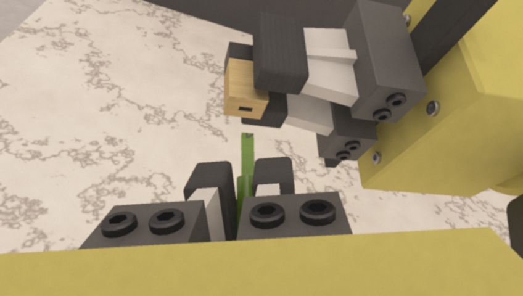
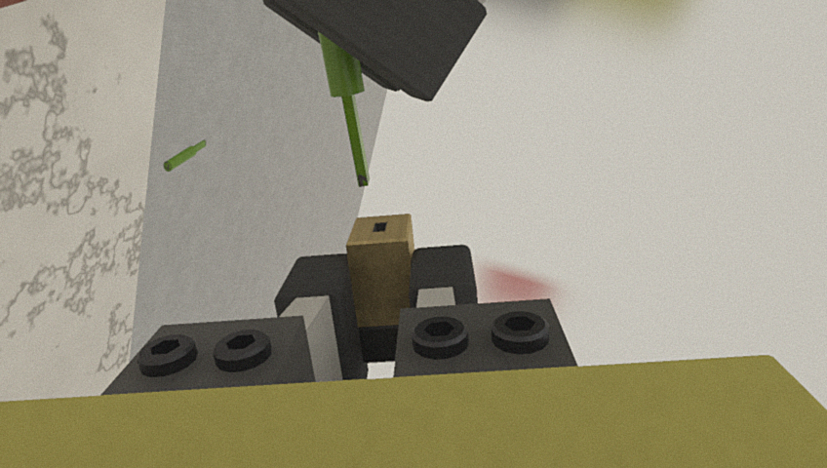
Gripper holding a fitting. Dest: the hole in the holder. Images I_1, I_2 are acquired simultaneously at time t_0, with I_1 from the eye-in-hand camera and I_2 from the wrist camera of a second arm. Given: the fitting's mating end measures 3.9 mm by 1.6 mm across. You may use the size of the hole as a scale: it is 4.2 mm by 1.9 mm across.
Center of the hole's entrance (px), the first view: (245, 109)
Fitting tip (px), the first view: (247, 133)
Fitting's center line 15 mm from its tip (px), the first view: (247, 178)
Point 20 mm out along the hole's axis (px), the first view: (246, 164)
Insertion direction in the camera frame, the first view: [-0.04, -0.87, 0.48]
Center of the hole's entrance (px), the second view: (380, 227)
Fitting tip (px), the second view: (364, 183)
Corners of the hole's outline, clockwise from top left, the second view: (375, 223), (386, 222), (384, 231), (373, 231)
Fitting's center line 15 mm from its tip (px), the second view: (347, 92)
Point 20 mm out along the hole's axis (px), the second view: (365, 111)
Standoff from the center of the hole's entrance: 8 mm
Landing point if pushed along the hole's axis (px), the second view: (370, 229)
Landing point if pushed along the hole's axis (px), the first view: (246, 112)
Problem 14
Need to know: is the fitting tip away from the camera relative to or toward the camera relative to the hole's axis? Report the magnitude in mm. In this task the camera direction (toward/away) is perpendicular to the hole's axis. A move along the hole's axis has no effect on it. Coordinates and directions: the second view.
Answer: 0 mm
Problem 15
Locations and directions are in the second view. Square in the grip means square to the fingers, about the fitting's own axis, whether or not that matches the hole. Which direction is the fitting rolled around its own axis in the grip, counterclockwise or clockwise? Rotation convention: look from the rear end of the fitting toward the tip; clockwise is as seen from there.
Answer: Clockwise
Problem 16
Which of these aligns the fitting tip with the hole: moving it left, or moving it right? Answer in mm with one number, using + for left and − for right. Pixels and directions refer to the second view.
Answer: -2
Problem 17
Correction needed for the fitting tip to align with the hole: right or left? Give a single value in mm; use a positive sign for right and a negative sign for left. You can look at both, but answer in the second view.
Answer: +2
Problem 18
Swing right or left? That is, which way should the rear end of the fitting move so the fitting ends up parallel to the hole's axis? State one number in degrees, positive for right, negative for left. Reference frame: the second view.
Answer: +3
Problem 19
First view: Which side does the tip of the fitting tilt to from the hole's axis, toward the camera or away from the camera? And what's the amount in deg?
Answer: Toward, 3 degrees
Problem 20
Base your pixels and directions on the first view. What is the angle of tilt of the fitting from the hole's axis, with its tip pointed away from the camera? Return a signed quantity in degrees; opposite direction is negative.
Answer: -3
